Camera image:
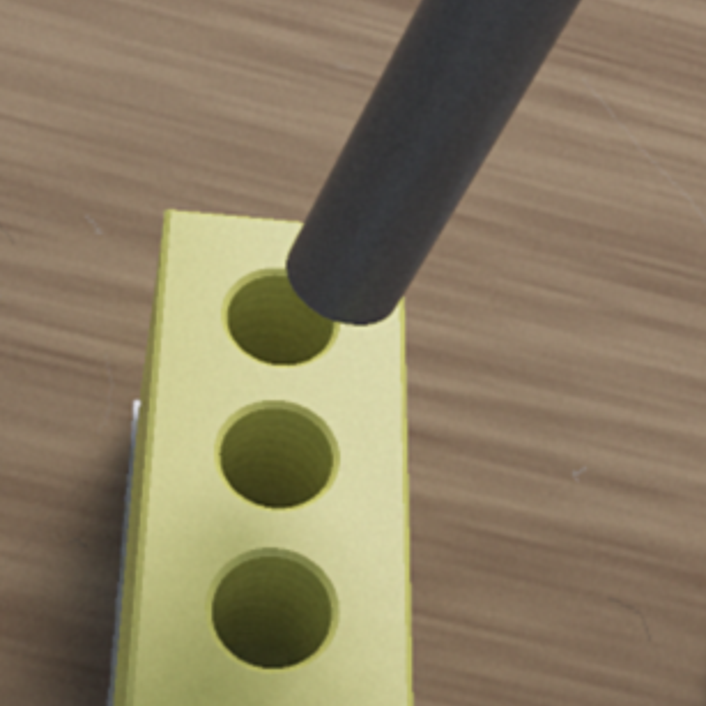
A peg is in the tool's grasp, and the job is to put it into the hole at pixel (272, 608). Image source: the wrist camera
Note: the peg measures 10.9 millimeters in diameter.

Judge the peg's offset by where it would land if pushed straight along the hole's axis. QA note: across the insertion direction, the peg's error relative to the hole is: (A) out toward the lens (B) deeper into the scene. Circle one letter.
B
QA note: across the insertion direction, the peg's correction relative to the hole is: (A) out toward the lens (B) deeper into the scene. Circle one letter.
A
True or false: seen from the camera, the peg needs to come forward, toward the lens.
True
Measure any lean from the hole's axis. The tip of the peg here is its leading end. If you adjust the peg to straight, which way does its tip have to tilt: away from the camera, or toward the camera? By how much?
Away from the camera, 10 degrees
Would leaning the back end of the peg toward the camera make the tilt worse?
No
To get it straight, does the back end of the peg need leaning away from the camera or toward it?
Toward the camera
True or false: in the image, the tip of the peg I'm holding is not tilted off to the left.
False
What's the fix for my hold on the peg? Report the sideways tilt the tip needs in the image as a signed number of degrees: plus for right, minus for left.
10°
